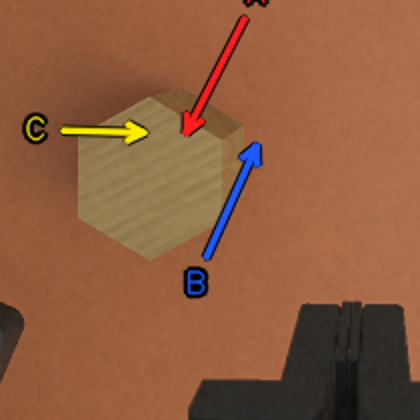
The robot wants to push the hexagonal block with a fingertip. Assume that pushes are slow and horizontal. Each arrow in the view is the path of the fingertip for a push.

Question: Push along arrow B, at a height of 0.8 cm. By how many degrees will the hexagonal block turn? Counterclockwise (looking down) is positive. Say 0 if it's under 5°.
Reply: 31
